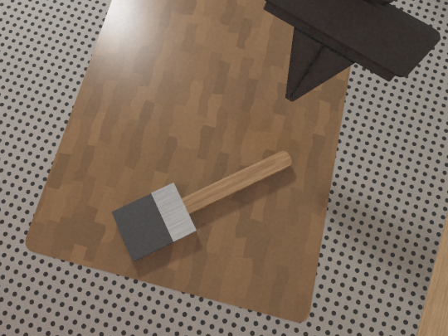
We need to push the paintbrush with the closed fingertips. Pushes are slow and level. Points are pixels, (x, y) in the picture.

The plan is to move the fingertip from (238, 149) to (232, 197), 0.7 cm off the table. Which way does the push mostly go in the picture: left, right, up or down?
down

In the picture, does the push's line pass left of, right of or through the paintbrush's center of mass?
Right of it

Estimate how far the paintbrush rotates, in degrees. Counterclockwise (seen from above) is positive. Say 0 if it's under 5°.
-16
